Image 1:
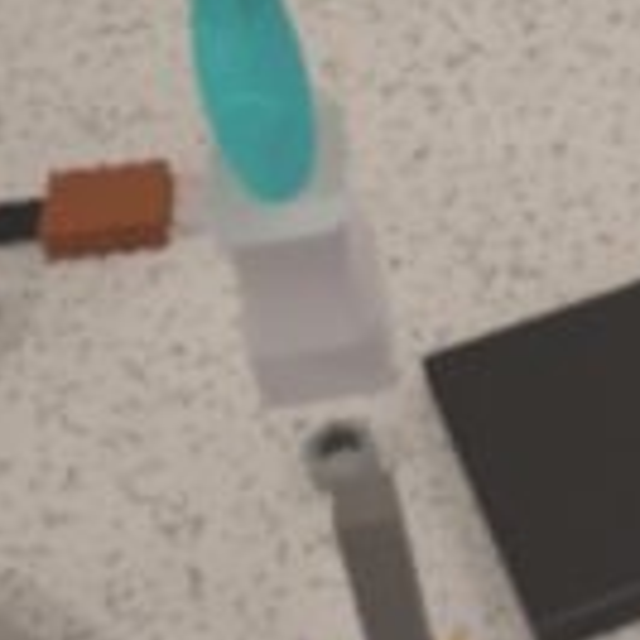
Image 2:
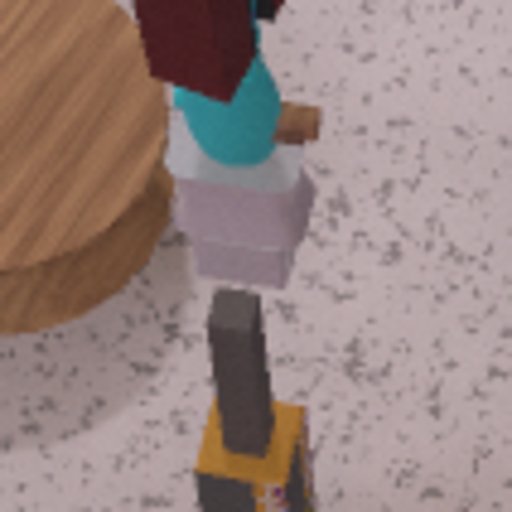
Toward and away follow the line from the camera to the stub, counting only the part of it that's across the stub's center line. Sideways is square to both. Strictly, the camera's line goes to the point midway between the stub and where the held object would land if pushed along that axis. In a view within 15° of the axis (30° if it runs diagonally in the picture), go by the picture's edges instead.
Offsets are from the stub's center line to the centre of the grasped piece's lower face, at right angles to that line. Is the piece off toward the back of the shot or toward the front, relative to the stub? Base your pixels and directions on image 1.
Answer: Toward the back
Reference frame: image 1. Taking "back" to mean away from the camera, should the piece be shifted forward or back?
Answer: forward
